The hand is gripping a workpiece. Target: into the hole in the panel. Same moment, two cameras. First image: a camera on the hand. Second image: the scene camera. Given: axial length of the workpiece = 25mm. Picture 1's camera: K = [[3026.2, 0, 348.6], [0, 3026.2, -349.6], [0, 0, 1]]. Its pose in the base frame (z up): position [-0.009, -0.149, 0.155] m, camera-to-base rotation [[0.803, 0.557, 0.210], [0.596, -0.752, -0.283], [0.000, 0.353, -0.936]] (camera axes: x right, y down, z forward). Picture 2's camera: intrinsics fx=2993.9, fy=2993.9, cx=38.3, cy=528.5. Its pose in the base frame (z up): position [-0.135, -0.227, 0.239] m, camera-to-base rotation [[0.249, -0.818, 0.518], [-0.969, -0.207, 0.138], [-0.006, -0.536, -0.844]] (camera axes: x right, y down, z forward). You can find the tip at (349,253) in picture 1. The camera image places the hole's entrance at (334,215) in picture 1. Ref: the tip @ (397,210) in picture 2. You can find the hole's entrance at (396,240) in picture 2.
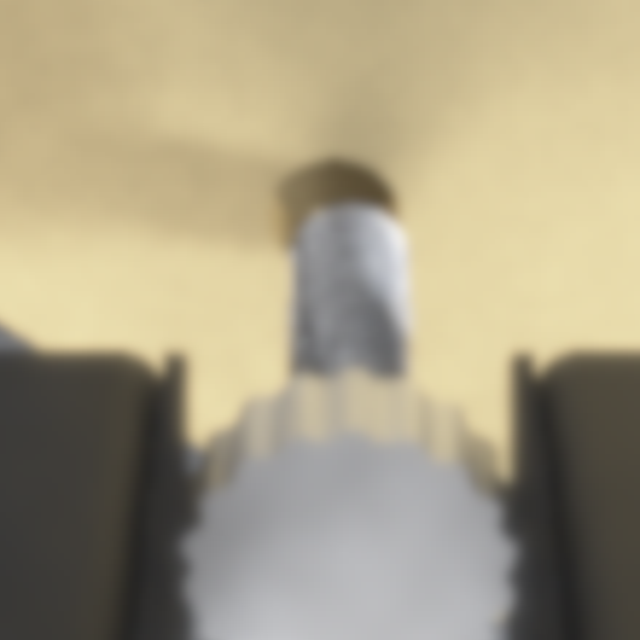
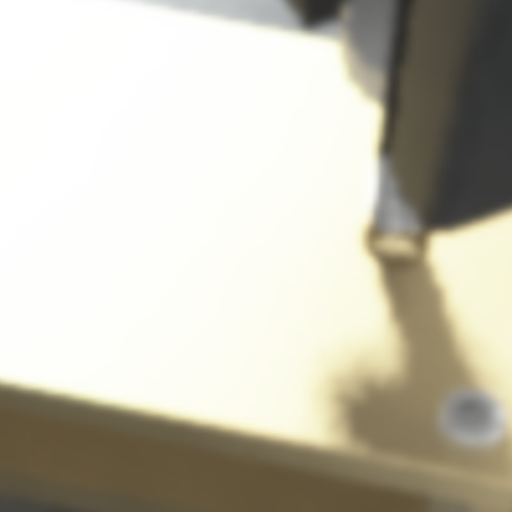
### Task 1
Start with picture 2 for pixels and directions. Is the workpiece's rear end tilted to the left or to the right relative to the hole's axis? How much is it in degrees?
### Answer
0 degrees

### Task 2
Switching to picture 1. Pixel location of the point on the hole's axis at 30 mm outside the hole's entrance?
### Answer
(330,588)

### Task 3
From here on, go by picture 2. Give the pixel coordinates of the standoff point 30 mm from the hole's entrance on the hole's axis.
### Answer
(430,20)

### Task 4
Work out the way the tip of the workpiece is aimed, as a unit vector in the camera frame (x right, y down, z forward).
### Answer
[0.01, 0.54, 0.84]

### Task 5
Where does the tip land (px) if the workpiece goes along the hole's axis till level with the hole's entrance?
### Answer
(394,233)

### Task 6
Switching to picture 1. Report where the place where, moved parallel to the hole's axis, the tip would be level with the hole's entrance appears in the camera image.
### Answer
(349,218)
